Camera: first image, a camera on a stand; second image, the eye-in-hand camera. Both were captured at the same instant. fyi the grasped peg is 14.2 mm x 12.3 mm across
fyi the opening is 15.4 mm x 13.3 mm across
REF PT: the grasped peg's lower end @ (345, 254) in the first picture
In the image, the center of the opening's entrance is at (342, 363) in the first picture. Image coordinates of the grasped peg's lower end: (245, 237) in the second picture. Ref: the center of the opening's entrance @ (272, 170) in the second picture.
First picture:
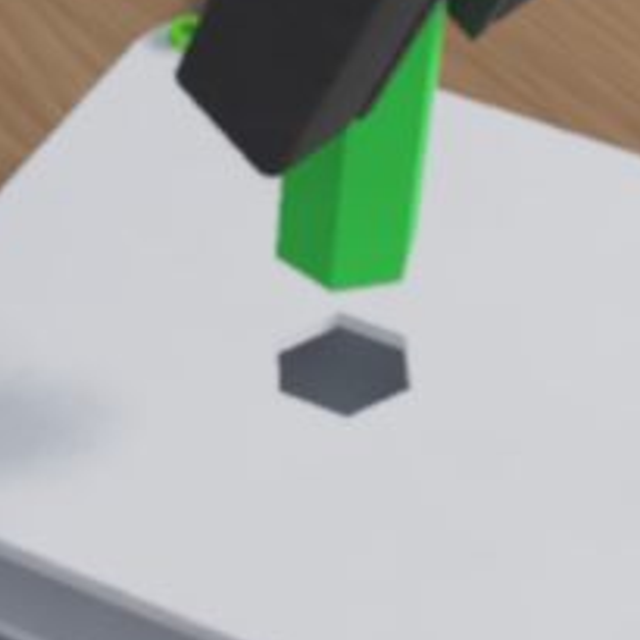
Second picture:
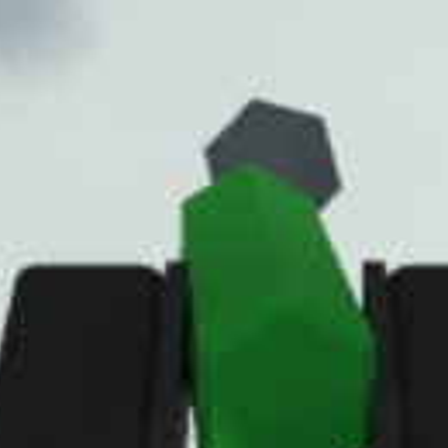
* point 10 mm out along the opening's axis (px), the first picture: (345, 290)
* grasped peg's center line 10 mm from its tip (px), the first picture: (354, 167)
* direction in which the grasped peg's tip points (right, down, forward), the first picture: [-0.05, 0.69, 0.72]
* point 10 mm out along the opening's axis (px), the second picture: (272, 195)
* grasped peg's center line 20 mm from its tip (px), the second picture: (263, 307)
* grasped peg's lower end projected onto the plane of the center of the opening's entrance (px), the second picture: (248, 189)
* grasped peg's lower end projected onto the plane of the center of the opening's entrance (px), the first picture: (340, 385)

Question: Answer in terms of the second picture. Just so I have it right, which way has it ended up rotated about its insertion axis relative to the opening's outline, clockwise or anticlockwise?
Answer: Clockwise

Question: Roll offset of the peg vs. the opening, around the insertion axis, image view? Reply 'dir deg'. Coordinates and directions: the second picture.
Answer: cw 15

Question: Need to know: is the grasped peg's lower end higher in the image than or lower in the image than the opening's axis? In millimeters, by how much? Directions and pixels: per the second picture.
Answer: 1.9 mm lower

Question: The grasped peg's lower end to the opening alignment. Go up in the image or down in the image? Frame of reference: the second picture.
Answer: up

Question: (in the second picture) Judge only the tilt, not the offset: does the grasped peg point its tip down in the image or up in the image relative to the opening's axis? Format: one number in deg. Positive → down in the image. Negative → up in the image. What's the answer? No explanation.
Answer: 0

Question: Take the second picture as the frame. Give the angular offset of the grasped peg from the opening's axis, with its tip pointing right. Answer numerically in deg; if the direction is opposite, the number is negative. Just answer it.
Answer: -5

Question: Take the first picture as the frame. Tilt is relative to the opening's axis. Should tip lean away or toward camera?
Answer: away

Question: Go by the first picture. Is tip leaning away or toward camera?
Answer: toward
